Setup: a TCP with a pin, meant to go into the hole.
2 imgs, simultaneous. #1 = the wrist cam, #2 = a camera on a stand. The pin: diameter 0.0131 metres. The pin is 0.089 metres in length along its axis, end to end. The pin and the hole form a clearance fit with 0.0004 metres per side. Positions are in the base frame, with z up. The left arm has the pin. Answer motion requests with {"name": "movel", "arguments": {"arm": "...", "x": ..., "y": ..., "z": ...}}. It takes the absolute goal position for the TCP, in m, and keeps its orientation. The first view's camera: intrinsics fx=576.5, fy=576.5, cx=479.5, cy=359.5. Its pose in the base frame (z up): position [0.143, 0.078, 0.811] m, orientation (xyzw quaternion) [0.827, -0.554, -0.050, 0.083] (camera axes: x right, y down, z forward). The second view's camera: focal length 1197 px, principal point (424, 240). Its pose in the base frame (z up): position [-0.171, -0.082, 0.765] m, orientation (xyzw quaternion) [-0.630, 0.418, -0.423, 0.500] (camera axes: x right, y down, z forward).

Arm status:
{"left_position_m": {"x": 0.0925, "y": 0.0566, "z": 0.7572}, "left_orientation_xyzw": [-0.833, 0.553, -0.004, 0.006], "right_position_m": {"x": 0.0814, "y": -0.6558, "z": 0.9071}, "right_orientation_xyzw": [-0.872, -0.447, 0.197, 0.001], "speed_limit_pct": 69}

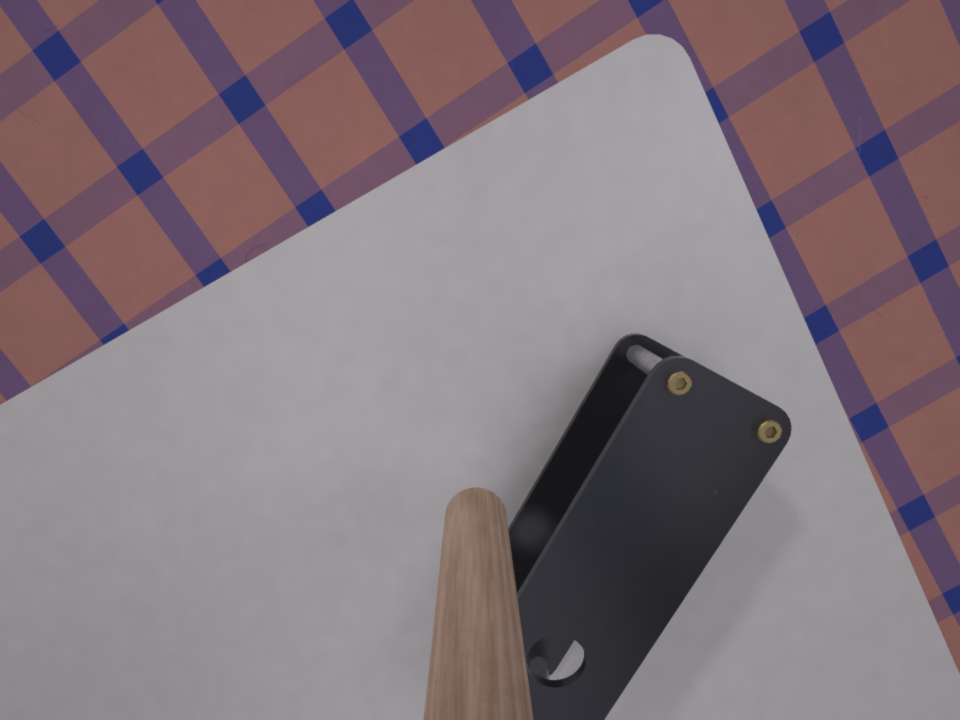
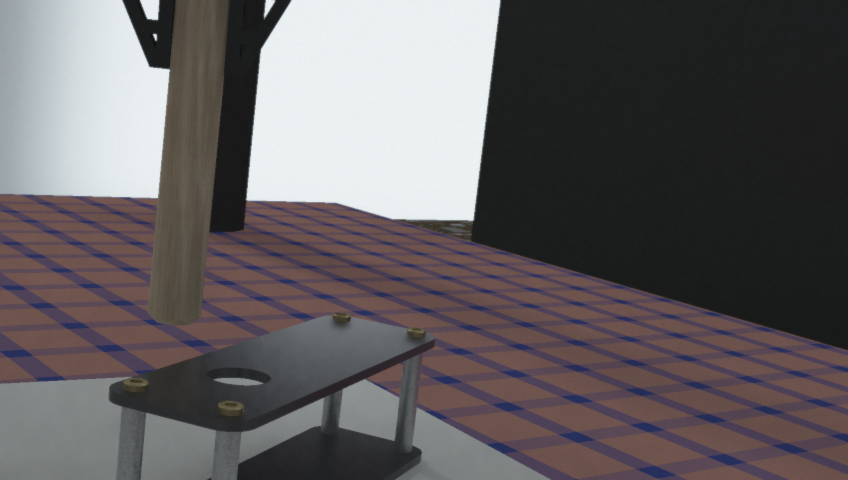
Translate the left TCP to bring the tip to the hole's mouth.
{"name": "movel", "arguments": {"arm": "left", "x": 0.0643, "y": 0.0247, "z": 0.7553}}
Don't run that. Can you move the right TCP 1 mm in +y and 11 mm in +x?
{"name": "movel", "arguments": {"arm": "right", "x": 0.0924, "y": -0.6548, "z": 0.9071}}
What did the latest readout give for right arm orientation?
[-0.872, -0.447, 0.197, 0.001]
